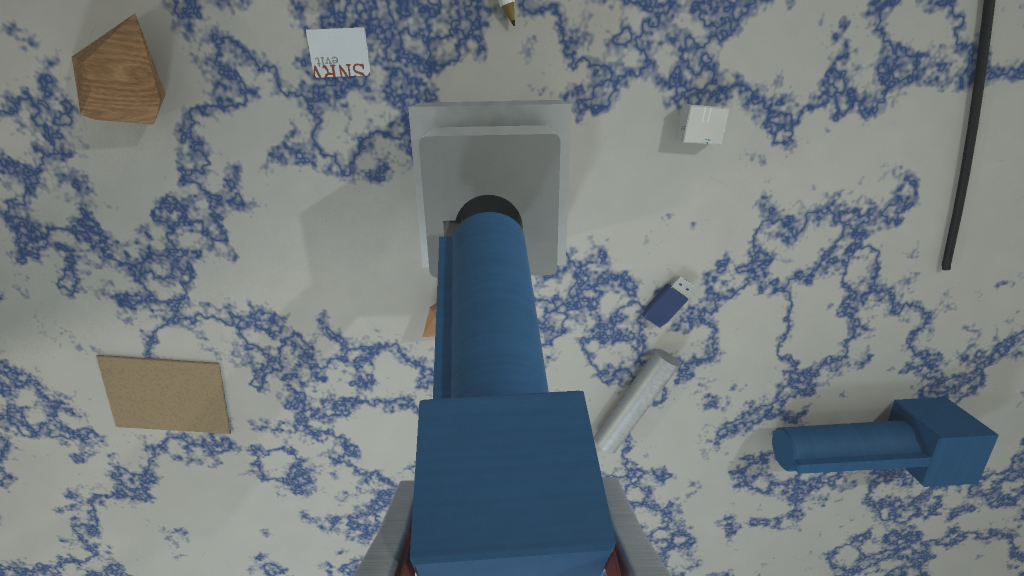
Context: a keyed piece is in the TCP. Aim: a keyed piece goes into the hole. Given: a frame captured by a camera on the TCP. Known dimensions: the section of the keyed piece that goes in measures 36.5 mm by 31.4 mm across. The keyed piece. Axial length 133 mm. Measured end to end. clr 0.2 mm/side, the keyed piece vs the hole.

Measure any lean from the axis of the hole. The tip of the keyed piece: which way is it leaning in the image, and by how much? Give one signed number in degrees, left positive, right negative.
4.2°
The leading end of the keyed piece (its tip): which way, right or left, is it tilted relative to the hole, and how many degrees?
Left, 4.2°
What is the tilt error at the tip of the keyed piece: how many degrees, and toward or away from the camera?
21.1° toward the camera
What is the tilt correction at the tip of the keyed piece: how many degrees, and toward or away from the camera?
21.1° away from the camera
